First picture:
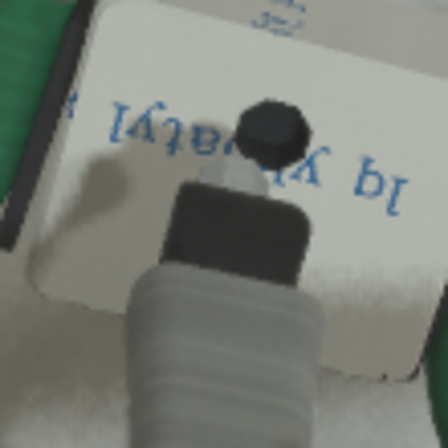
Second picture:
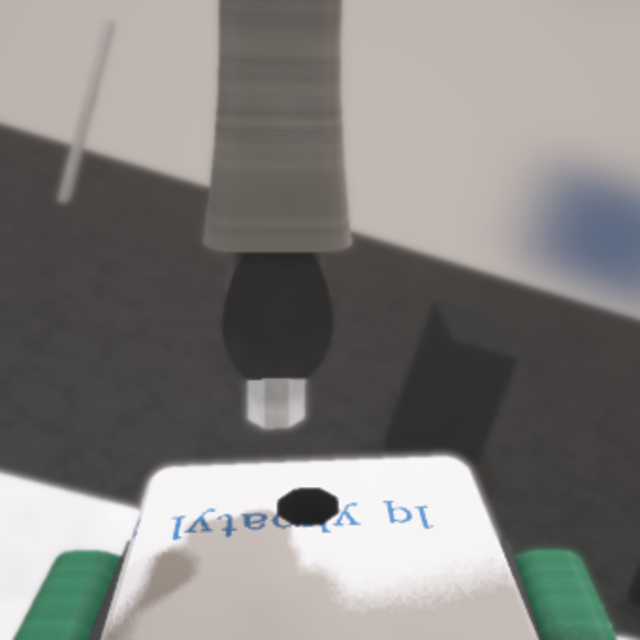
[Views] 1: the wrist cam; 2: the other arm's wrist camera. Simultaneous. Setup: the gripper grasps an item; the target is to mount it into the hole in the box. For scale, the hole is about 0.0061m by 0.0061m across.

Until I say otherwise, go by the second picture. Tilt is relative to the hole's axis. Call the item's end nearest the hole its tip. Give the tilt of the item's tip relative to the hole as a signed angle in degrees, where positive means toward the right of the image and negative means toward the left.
-1.7°
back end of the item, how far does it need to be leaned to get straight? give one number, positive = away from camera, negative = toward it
+2.6°
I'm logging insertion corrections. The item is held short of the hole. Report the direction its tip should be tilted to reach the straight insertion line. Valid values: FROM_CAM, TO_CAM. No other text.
TO_CAM
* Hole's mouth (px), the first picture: (272, 135)
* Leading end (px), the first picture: (232, 186)
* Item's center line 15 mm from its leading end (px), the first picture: (226, 300)
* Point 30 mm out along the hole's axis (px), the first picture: (263, 339)
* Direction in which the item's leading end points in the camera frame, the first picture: [-0.01, -0.30, 0.95]
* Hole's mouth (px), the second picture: (308, 506)
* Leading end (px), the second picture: (276, 413)
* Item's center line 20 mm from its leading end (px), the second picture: (278, 212)
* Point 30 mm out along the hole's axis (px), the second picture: (304, 211)
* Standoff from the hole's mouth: 10 mm
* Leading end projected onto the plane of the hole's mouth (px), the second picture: (278, 508)
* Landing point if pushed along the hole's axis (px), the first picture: (237, 127)
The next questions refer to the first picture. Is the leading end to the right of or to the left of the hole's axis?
Left
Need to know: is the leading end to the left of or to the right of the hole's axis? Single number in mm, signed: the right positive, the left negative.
-3
